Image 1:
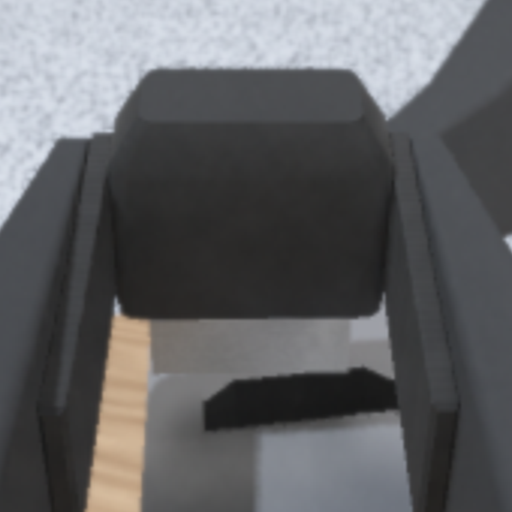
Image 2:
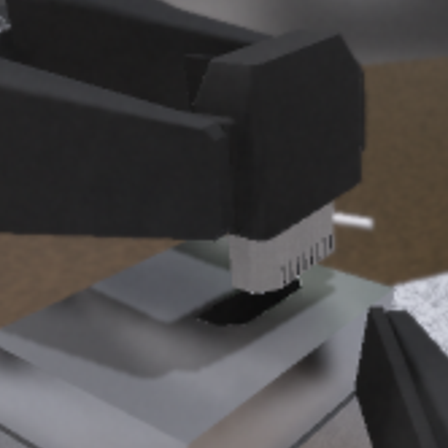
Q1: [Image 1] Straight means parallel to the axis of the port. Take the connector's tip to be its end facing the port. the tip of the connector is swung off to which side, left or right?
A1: left
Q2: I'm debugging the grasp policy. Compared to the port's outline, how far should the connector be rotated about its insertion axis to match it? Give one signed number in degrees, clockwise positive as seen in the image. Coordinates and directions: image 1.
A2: -2°
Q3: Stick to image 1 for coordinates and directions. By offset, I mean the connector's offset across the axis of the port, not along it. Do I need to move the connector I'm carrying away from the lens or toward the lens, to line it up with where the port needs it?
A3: I need to move it toward the lens.
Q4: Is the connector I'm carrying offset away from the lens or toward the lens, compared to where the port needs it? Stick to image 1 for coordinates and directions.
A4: It's offset away from the lens.
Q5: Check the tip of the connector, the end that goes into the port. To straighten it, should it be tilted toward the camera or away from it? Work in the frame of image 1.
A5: Toward the camera
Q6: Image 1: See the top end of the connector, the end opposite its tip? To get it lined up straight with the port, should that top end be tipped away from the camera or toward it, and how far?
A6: Away from the camera, 4 degrees.
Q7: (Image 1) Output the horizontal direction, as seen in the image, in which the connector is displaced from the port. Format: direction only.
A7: left
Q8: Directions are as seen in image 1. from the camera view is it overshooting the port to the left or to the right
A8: to the left
